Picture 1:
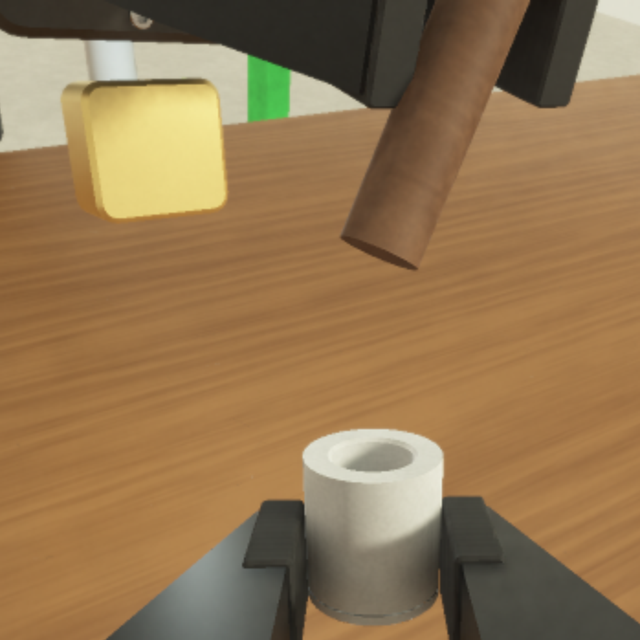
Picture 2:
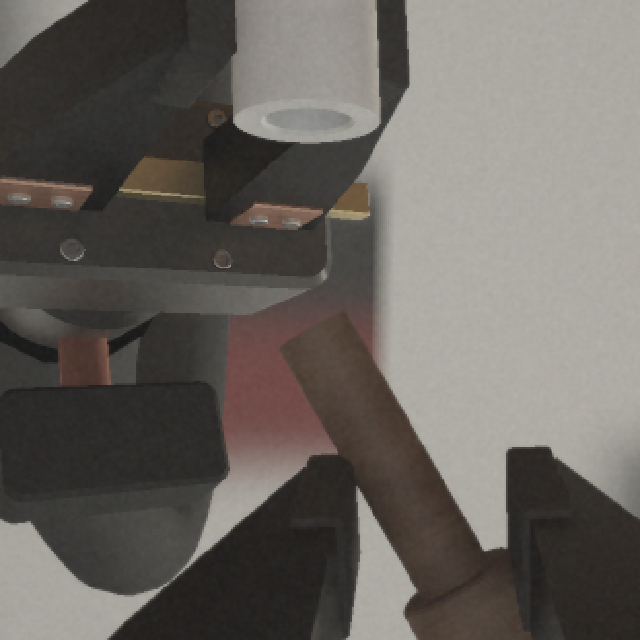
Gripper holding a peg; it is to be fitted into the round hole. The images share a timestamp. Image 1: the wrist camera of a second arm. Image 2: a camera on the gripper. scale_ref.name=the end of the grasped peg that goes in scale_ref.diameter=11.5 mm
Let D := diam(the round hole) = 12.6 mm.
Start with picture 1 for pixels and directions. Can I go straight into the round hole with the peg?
No. Tilt the peg's tail end 23 degrees to the left and 17 degrees toward the viewer, pivoting on its tip. Move the peg 0.09 cm to the left and 0.24 cm away from the viewer. Then guide it straight in.
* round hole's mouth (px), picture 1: (372, 453)
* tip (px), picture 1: (378, 253)
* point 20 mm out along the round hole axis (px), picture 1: (372, 325)
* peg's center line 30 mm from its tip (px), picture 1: (466, 41)
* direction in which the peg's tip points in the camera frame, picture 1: [-0.39, 0.92, 0.09]
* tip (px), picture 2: (313, 331)
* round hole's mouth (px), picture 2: (308, 122)
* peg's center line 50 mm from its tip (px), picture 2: (481, 624)
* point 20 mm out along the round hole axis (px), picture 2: (312, 258)
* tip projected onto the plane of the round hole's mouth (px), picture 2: (307, 127)
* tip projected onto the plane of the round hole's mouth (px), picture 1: (379, 460)
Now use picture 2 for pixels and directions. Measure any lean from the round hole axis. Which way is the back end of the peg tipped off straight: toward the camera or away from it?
The back end is tipped toward the camera.
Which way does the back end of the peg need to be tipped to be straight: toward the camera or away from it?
The back end needs to be tipped away from the camera.
